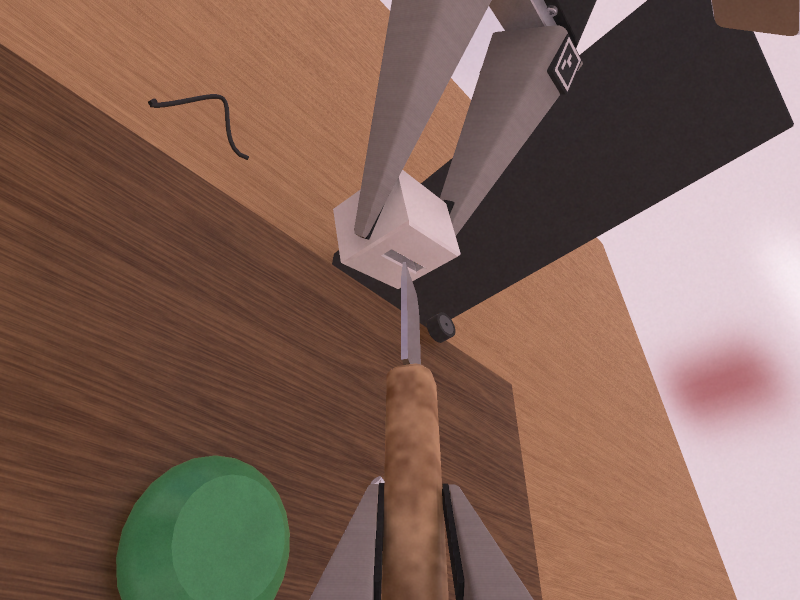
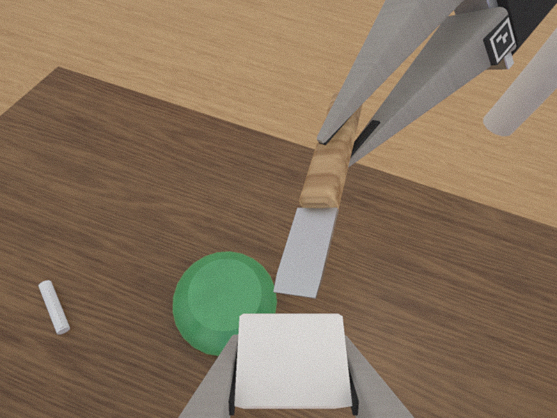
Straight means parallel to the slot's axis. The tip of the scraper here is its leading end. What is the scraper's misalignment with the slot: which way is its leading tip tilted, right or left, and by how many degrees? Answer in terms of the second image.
Left, 17 degrees
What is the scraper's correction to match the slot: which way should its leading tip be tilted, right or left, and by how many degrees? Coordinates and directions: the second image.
Right, 17 degrees
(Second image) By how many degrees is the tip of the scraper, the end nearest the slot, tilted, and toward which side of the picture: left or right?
17° to the left
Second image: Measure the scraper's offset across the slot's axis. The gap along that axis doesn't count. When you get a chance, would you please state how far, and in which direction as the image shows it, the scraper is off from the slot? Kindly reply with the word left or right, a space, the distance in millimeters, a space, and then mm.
right 4 mm
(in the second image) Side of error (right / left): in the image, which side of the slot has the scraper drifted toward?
Right
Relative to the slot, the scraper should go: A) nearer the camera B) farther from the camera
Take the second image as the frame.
B
